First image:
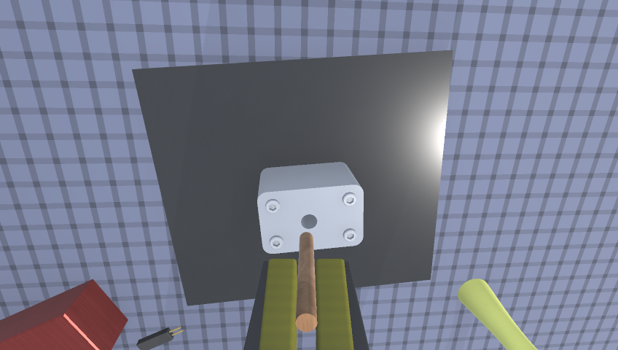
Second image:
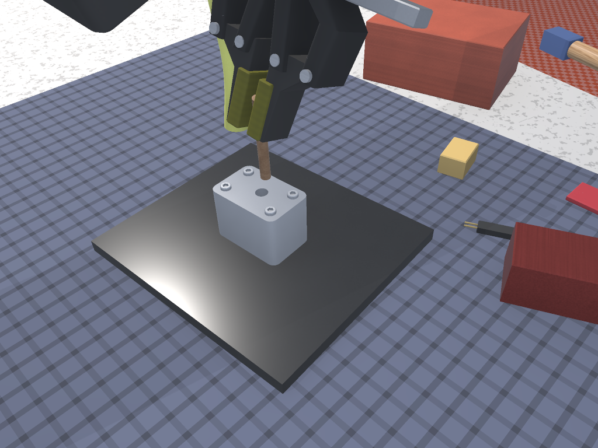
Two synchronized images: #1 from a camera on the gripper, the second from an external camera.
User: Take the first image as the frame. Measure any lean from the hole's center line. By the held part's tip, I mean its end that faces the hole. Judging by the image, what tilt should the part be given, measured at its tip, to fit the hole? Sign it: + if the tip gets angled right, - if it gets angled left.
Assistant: -4.1°
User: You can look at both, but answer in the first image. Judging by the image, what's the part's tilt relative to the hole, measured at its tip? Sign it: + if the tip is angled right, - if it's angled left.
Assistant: 4.1°
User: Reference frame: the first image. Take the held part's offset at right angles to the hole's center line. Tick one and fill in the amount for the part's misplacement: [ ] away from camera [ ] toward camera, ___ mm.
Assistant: Away from camera, 1 mm
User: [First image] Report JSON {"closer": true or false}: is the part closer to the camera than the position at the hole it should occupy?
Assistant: {"closer": false}
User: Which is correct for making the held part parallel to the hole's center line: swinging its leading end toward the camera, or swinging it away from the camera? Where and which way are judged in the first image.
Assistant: Toward
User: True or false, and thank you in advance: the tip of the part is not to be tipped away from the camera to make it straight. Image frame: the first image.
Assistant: True
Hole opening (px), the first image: [309, 221]
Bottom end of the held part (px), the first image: [306, 238]
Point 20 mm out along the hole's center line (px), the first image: [315, 251]
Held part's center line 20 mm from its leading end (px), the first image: [306, 267]
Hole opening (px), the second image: [261, 192]
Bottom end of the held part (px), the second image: [265, 176]
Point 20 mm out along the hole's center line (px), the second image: [258, 156]
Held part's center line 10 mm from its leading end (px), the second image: [264, 160]
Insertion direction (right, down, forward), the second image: [0.02, 0.75, 0.66]
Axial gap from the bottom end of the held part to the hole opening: 0.9 cm
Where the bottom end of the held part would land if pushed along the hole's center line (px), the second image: [266, 192]
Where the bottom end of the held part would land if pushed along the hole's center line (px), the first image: [304, 225]
